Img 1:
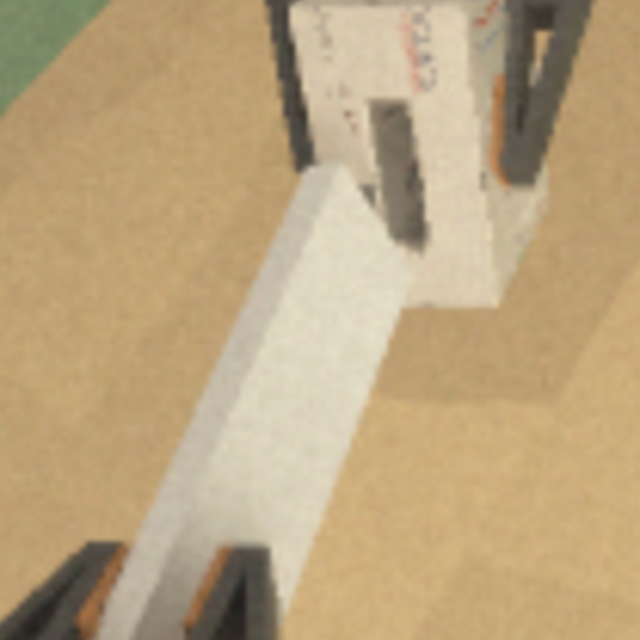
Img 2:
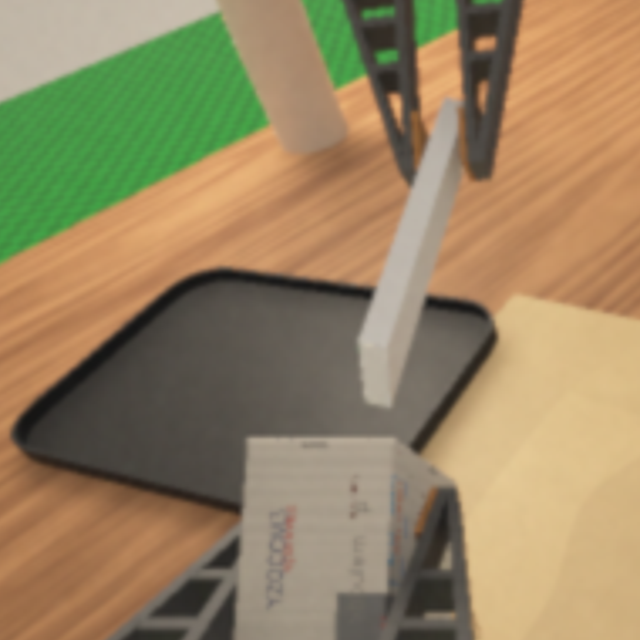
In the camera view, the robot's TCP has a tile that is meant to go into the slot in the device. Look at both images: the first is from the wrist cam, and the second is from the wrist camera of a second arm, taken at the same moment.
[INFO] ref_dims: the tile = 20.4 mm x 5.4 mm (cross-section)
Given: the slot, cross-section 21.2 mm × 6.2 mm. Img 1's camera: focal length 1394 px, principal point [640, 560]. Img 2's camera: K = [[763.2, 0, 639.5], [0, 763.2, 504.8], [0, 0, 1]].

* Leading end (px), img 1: [362, 222]
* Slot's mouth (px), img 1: [397, 175]
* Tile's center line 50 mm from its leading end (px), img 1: [238, 521]
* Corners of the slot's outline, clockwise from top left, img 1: [365, 102], [407, 102], [428, 244], [388, 244]
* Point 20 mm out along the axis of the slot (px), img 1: [358, 227]
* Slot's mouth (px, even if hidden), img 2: [371, 463]
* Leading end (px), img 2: [375, 376]
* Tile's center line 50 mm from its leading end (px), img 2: [430, 209]
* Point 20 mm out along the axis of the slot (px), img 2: [375, 366]
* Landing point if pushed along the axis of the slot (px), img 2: [371, 463]
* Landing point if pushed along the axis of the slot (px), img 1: [397, 175]
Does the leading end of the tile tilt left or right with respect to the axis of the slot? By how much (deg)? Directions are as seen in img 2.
Left, 12 degrees
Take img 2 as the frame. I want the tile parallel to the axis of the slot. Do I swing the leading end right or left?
Right
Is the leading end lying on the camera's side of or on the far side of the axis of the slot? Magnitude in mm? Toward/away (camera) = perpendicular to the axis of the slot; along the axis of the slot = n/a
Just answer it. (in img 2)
0.0 mm
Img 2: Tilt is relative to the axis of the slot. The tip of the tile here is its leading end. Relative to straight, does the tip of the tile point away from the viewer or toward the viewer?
toward
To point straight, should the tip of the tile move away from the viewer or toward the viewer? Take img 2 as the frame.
away
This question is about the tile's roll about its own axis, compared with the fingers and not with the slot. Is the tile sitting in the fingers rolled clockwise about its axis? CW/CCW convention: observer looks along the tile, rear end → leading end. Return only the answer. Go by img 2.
No
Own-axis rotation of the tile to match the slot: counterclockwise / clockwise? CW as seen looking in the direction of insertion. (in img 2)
Clockwise
